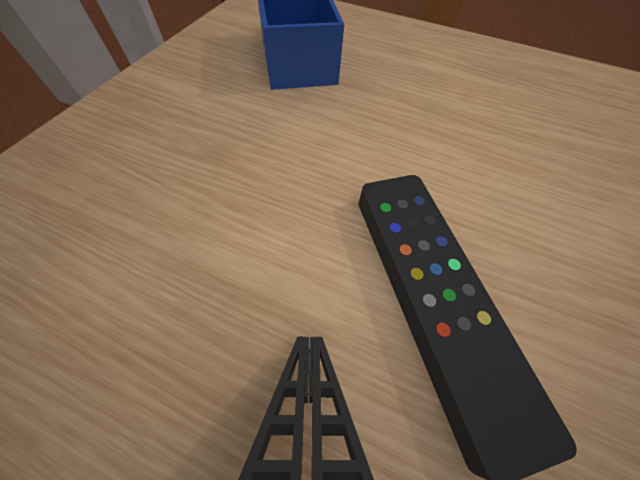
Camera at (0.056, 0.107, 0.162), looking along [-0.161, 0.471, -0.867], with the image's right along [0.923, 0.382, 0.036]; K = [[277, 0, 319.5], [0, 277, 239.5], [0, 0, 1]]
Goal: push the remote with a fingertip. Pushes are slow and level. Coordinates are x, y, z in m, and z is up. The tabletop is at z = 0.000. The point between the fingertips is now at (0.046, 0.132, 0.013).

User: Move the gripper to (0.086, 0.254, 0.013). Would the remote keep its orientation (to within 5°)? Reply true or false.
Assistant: false

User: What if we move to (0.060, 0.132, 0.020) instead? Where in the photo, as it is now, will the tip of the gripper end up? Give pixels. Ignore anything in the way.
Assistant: (335, 348)

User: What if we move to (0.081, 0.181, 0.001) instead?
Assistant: (392, 289)

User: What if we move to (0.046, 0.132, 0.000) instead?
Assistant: (309, 344)
